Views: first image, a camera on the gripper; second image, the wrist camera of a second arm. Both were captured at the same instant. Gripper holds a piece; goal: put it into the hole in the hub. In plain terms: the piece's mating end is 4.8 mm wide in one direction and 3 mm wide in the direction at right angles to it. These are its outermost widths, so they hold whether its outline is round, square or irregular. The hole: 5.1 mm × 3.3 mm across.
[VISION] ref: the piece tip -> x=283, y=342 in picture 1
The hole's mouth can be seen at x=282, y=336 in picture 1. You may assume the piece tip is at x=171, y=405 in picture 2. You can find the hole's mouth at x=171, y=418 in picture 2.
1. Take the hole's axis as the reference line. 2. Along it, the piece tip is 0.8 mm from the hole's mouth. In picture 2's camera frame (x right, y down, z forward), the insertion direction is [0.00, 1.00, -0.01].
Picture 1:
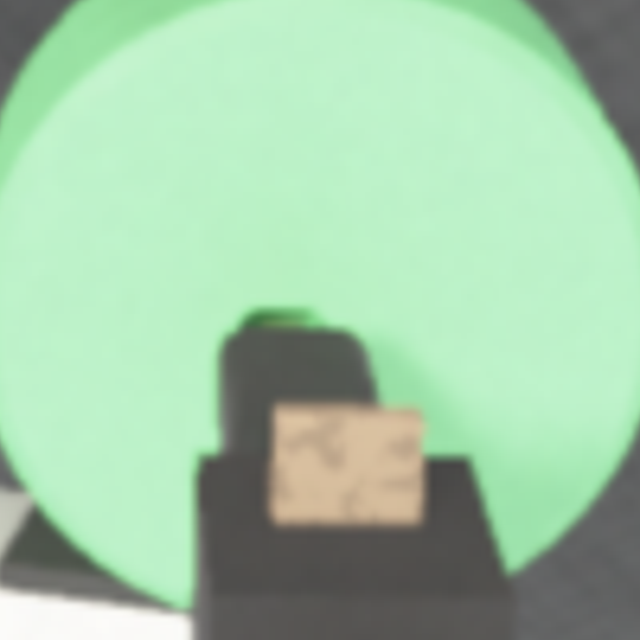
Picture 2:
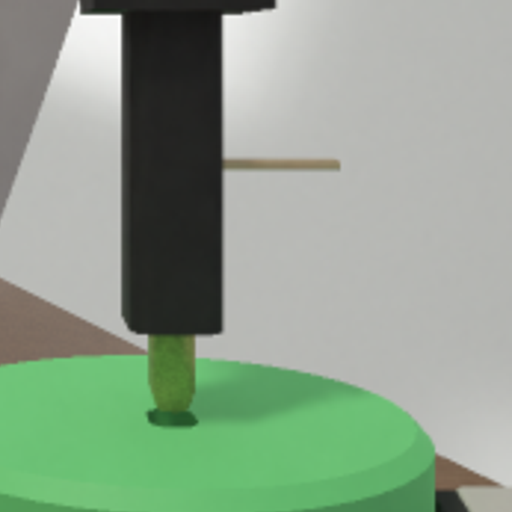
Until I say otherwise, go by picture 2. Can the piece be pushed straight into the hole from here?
Yes. It's lined up and straight, so guide it straight in.
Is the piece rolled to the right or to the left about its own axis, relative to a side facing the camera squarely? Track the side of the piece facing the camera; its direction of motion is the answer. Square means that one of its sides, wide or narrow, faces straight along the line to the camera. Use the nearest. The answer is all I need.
Right
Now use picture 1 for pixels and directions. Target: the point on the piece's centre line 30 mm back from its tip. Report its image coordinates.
x=334, y=613
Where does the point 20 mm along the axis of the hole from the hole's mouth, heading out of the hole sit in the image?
x=313, y=501
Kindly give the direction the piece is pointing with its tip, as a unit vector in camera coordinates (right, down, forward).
[0.00, -0.25, 0.97]
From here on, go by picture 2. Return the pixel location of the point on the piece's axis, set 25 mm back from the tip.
x=171, y=36
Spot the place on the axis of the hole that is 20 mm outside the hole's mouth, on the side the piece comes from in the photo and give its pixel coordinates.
x=171, y=123
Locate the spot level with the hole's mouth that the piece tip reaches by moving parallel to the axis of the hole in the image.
x=171, y=418
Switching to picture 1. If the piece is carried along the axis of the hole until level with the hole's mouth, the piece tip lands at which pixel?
x=282, y=336
